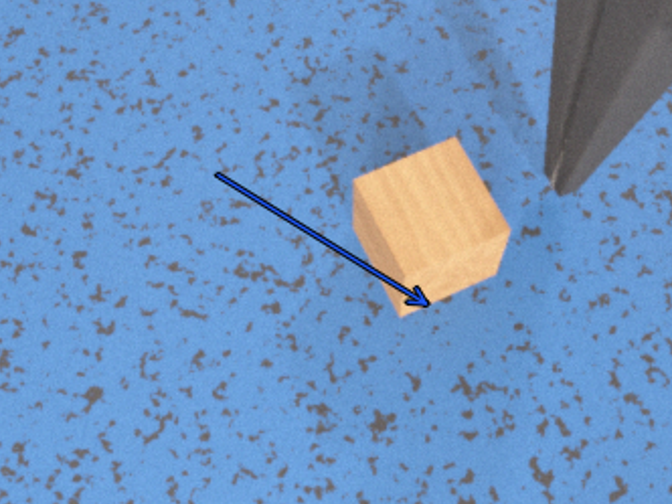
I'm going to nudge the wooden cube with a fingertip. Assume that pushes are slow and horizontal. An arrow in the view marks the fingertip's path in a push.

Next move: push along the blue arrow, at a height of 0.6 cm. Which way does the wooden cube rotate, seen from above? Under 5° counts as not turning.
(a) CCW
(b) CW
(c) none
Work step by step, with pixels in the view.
The push goes from [217, 174] to [425, 303].
In the view, it goes mostly right.
The center of mass is at [427, 228]. Projected to the push's height, it's at [425, 241].
The push's line passes below the center of mass.
Pushing right, below the center of mass, turns it counterclockwise.
Answer: a
